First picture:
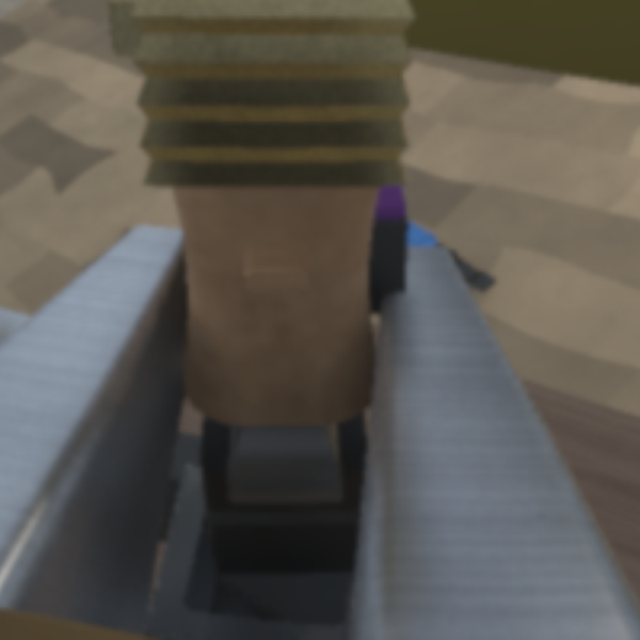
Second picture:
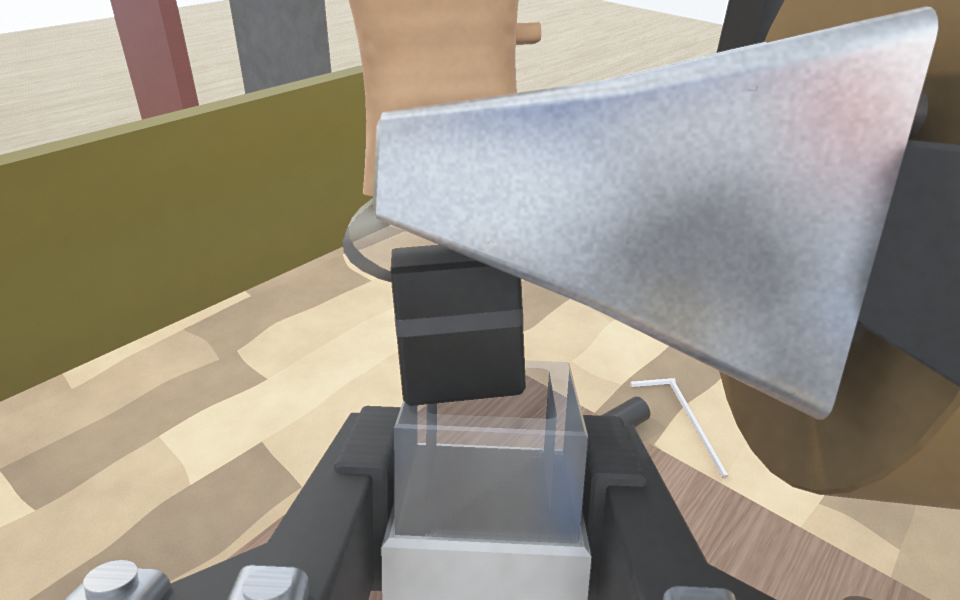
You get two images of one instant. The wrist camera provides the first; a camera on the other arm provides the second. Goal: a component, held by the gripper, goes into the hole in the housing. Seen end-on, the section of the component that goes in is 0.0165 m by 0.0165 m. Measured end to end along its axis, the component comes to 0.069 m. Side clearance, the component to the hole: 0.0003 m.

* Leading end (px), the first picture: (288, 520)
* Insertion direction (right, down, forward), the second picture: [-0.03, 0.96, 0.28]
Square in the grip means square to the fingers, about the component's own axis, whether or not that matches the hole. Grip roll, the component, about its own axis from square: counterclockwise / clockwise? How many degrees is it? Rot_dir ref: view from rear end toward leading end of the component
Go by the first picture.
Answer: 8° counterclockwise
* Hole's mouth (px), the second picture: (492, 389)
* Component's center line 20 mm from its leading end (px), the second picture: (450, 241)
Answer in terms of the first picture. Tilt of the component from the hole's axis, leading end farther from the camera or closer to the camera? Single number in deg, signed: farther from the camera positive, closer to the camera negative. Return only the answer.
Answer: -5
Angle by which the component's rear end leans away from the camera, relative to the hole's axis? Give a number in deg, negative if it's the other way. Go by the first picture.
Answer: 5
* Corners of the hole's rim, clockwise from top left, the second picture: (437, 364), (548, 368), (557, 419), (425, 413)
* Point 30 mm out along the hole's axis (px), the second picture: (500, 176)
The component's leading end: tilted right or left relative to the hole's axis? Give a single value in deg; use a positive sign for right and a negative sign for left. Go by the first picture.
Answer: -1
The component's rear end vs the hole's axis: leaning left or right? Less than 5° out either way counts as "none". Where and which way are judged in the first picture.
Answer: none
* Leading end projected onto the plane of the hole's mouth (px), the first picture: (289, 525)
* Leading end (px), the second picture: (460, 378)
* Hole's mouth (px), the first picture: (272, 556)
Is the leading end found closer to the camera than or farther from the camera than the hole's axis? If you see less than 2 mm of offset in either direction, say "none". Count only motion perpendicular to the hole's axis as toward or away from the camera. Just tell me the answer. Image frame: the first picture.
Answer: Farther
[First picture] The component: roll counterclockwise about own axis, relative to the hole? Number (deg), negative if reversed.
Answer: 8
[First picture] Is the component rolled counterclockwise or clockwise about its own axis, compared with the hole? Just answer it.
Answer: Counterclockwise
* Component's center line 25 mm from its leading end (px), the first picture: (281, 367)
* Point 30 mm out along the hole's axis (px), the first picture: (254, 389)
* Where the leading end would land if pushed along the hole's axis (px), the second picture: (460, 384)
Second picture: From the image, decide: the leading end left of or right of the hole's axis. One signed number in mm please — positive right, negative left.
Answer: -5
